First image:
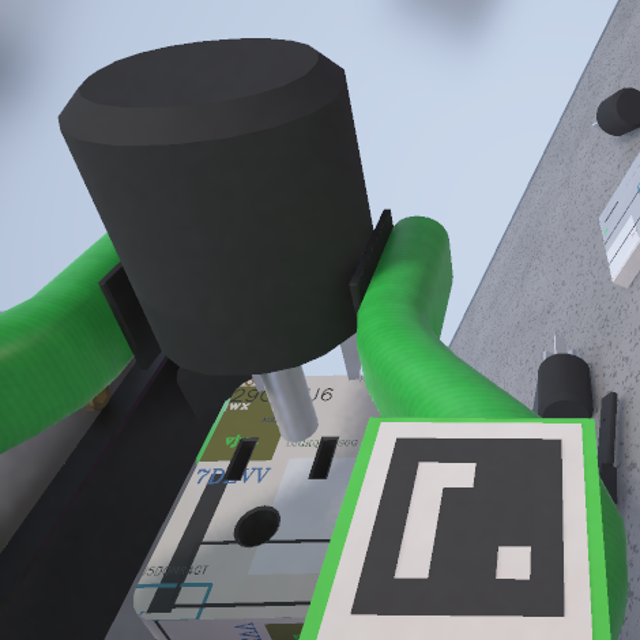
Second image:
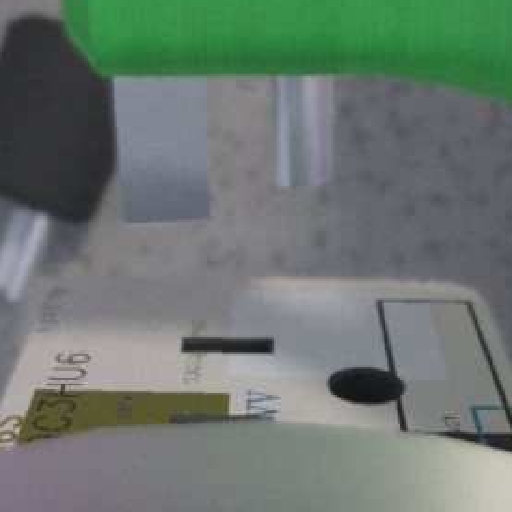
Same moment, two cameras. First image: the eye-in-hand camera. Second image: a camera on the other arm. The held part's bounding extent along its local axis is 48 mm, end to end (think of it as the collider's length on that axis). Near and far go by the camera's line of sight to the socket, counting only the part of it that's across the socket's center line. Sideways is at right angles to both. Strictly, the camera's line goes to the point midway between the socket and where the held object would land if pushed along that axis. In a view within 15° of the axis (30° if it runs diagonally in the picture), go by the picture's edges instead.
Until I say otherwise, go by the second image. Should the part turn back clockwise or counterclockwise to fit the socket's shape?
clockwise
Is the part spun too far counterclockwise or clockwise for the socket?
Counterclockwise
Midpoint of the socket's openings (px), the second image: (290, 383)
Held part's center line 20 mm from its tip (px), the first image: (273, 285)
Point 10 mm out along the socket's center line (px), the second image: (293, 266)
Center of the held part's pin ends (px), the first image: (307, 397)
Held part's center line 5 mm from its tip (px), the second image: (225, 125)
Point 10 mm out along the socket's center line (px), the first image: (254, 445)
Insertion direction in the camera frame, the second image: [-0.01, 0.91, 0.42]
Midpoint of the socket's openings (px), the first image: (271, 487)
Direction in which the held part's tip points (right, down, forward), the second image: [0.03, 0.90, 0.44]
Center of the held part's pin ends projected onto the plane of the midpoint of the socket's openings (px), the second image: (227, 344)
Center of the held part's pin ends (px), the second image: (227, 187)
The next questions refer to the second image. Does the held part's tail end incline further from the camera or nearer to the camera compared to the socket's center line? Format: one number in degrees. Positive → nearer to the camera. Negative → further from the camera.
+1.3
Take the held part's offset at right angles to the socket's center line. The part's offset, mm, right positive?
-5.1 mm
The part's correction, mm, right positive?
5.1 mm
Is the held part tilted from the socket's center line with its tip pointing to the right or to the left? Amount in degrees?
1.9 deg right
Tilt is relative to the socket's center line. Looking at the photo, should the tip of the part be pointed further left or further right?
It should be pointed further left.
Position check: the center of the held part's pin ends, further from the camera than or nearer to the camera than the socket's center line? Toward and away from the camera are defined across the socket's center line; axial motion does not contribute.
Further
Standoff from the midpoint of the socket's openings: 0.0138 m
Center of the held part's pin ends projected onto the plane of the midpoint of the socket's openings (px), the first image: (325, 457)
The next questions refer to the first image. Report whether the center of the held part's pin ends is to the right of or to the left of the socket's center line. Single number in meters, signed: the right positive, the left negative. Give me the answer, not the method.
+0.0082
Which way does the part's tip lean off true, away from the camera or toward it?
Toward
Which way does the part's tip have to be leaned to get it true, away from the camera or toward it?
Away
